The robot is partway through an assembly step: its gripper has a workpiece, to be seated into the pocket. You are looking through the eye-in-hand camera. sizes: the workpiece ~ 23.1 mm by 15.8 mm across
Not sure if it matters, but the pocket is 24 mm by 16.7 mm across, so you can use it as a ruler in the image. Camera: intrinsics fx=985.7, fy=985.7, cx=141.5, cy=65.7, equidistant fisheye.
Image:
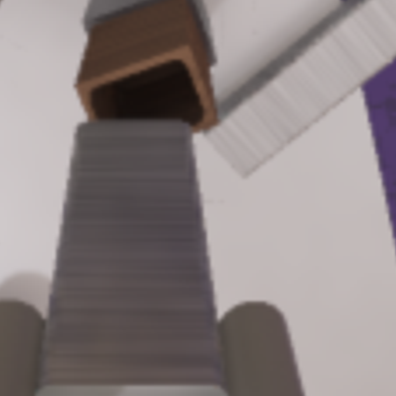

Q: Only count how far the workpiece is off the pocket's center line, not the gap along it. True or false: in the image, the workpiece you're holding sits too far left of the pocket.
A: True
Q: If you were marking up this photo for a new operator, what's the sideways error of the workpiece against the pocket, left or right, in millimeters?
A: Left, 2.1 mm
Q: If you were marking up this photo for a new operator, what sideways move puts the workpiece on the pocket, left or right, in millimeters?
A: Right, 2.1 mm
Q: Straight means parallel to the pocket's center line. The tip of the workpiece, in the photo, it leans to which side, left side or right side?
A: left
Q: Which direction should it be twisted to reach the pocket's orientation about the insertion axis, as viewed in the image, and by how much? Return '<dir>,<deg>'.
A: counterclockwise,21
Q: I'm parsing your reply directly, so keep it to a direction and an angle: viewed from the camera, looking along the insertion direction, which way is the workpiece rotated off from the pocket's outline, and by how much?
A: clockwise 21°
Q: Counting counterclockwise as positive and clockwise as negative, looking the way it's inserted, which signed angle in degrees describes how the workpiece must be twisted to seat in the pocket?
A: 21°
